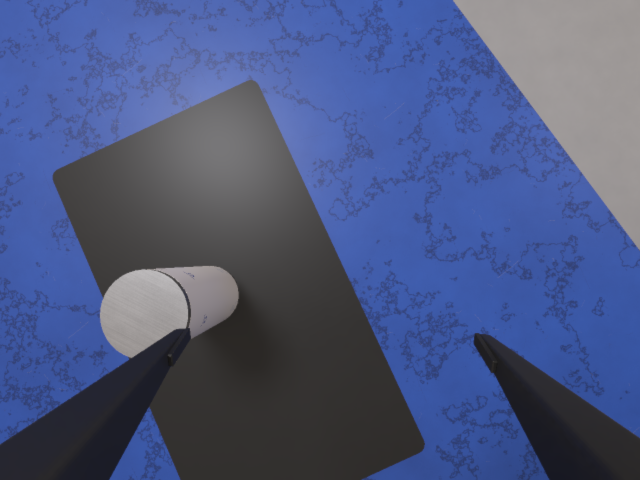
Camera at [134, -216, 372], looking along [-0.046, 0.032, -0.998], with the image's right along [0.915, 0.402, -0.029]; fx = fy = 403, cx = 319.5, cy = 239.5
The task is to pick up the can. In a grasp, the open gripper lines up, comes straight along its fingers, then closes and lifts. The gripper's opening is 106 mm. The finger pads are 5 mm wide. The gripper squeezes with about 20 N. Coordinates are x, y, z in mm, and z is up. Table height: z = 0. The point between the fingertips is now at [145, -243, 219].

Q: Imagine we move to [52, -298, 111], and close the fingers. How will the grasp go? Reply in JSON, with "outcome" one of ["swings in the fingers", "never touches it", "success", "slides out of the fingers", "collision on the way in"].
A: {"outcome": "success"}

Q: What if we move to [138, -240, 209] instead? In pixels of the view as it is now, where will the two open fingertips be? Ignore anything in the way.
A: [186, 316] and [450, 320]

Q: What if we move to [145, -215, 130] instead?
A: [261, 263] and [438, 265]

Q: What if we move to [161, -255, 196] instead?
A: [230, 364] and [476, 370]
